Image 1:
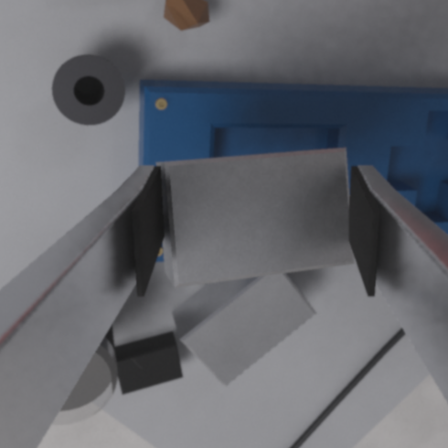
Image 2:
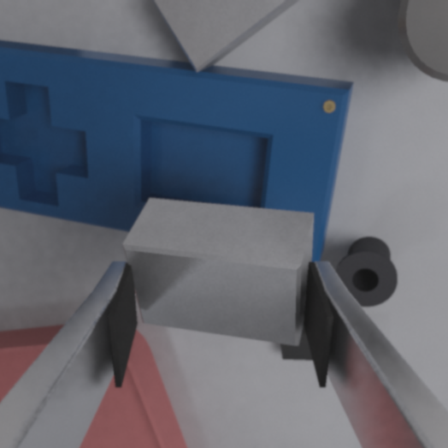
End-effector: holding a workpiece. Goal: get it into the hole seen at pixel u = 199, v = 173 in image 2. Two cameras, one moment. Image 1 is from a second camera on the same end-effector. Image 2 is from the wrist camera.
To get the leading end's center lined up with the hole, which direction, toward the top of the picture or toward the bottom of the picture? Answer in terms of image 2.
up
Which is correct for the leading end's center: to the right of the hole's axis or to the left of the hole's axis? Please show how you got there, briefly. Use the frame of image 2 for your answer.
Leading end at (233, 245), hole at (199, 173)
Gap along the axis ≈ 48.3 mm
Pushed straight in, it lands at (267, 193)
Its miss has a component of 68.5 px to the right
Scale that way ≈ 2.61 px/mm
Offset = 68.5 / 2.61 = 26.2 mm
Answer: right
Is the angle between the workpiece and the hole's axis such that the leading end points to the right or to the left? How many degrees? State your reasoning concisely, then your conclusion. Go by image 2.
Leading end at (233, 245)
20 mm back along its center line: (215, 291)
If it were straight, that would be at (213, 275)
The difference has a component of 0.8 px to the right
At about 3.57 px/mm, that's 0.8 / 3.57 = 0.2 mm
Its tail end leans asin(0.2 / 20) = 1° that way, so its leading end points to the left
Answer: left, 1°
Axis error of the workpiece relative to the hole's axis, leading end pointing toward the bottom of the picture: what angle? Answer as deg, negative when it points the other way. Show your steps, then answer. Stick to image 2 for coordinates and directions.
Leading end at (233, 245)
20 mm back along its center line: (215, 291)
If it were straight, that would be at (213, 275)
The difference has a component of 17.8 px toward the bottom of the picture
At about 3.27 px/mm, that's 17.8 / 3.27 = 5.4 mm
Its tail end leans asin(5.4 / 20) = 16° that way, so its leading end points toward the top of the picture
Answer: -16
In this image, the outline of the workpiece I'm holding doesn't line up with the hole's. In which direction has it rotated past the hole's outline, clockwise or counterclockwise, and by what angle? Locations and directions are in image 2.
Counterclockwise, 4°.
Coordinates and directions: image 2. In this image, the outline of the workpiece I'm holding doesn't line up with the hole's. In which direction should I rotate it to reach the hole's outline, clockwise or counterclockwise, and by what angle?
Clockwise, 4°.
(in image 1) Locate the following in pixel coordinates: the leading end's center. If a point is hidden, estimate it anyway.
(242, 208)
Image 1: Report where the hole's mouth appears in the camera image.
(277, 170)
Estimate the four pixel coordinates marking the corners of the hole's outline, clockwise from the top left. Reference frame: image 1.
(216, 128), (341, 129), (333, 208), (211, 213)
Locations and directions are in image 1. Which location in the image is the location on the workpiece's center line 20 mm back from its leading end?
(261, 214)
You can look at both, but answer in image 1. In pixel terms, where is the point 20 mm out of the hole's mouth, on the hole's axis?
(295, 187)
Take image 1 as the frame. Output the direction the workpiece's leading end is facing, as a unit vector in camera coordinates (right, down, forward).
[-0.26, 0.00, 0.97]
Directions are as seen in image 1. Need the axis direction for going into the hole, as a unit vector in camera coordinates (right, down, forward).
[-0.28, -0.27, 0.92]
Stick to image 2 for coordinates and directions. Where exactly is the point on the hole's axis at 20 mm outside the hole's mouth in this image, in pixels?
(181, 190)
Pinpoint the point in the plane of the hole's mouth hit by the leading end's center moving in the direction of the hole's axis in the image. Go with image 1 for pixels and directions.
(208, 162)
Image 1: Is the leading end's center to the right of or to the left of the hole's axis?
left
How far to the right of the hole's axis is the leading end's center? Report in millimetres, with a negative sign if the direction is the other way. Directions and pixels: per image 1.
-26.2
